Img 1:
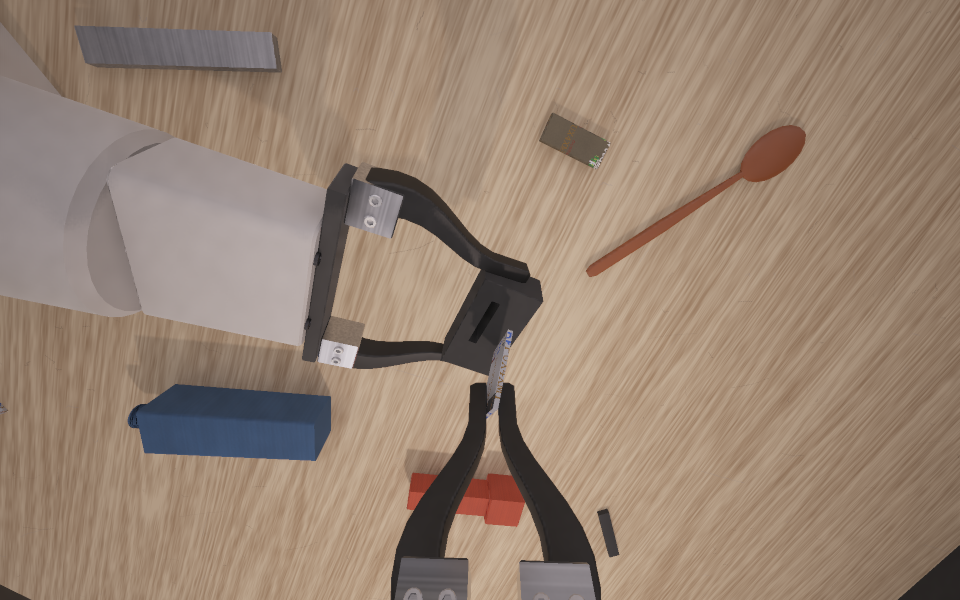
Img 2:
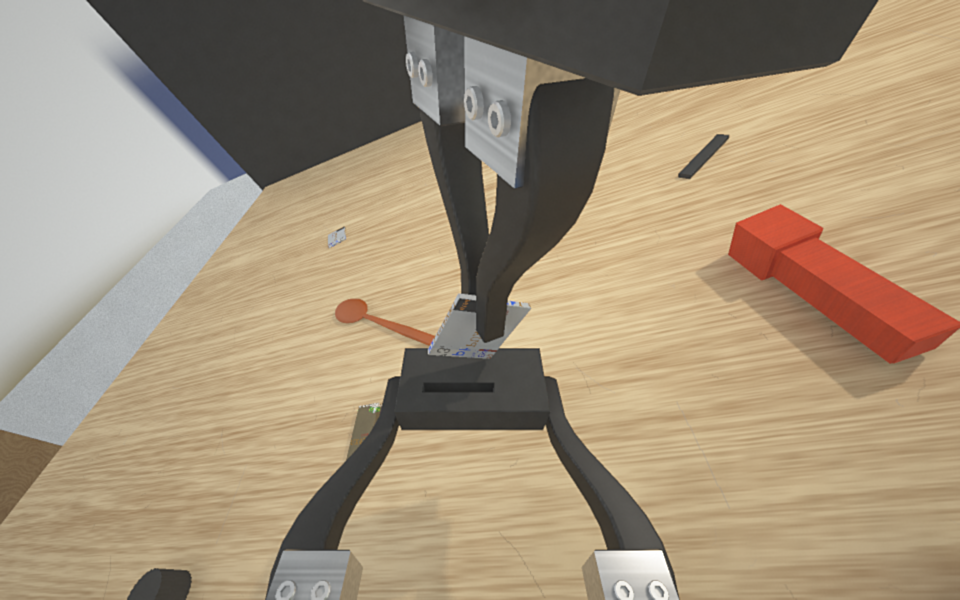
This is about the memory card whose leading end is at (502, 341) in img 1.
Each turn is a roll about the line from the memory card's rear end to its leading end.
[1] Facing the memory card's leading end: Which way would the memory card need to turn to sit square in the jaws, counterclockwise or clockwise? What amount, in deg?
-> 14° clockwise
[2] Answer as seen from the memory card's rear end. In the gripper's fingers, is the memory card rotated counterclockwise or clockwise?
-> Clockwise
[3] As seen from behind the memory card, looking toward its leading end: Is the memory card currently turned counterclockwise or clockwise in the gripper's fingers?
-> Clockwise
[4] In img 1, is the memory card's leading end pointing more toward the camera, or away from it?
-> Away
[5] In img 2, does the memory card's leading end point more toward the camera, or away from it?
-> Away
